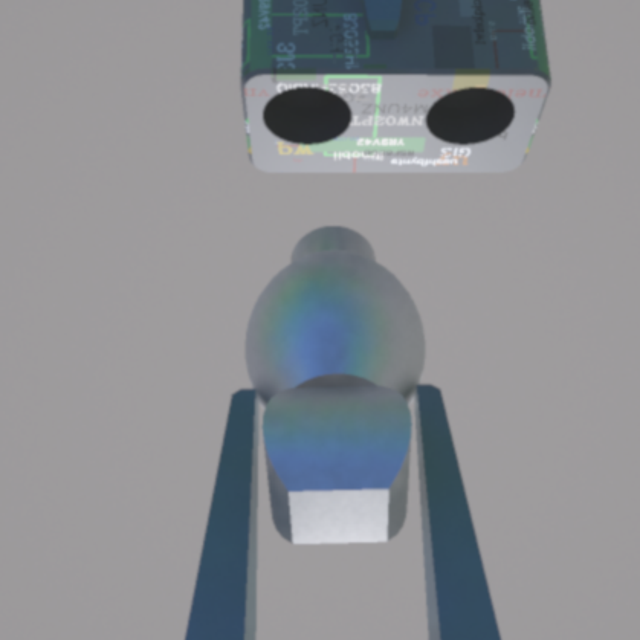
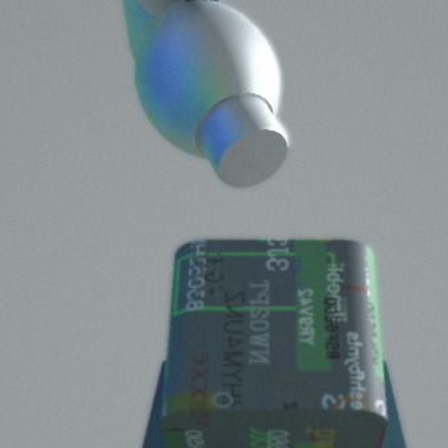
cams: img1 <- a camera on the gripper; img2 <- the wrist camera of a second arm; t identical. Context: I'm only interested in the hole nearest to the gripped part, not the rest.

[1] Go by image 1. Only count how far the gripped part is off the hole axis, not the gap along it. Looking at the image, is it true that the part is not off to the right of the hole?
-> No
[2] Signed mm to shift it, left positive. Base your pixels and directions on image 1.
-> 4.5 mm
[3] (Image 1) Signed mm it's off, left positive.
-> -4.5 mm
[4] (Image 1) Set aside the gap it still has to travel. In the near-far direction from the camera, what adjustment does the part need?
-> Move it farther from the camera.
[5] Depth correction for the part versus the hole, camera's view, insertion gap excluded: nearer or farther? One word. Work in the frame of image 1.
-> farther
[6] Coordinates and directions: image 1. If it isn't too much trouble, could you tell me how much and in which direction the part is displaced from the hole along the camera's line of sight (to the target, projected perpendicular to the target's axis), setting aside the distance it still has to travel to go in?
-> 0.7 mm toward the camera
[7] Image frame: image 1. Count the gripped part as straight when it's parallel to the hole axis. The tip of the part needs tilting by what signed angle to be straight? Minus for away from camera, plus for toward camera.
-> +24°
